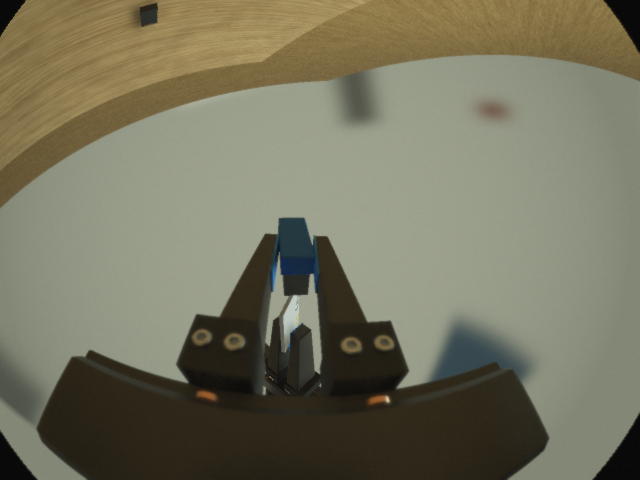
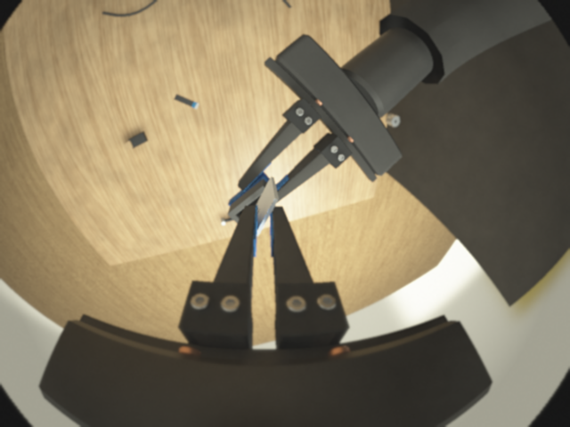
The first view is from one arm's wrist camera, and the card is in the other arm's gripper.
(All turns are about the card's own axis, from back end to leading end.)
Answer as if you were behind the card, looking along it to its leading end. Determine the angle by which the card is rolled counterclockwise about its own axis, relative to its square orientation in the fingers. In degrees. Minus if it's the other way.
-24.5

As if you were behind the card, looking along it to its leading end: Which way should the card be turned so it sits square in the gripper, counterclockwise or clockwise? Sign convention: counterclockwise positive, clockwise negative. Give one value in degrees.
24.5

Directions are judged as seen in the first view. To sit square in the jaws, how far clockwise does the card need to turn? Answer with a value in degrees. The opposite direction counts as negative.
24.5

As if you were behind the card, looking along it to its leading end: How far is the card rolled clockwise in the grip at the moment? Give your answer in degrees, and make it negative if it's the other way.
24.5
